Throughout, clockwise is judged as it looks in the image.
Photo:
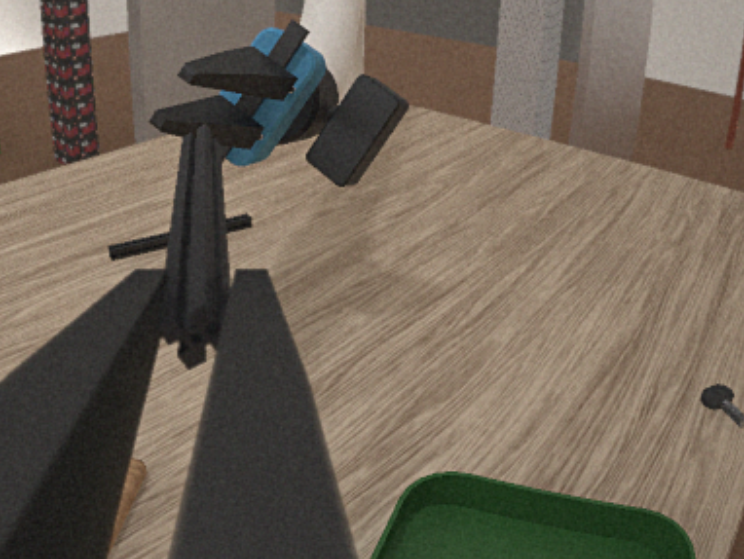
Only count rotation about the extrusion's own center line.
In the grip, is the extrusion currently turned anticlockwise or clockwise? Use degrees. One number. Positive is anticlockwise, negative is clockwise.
+30
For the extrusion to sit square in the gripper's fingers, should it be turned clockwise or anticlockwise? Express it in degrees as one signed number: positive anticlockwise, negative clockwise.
-30
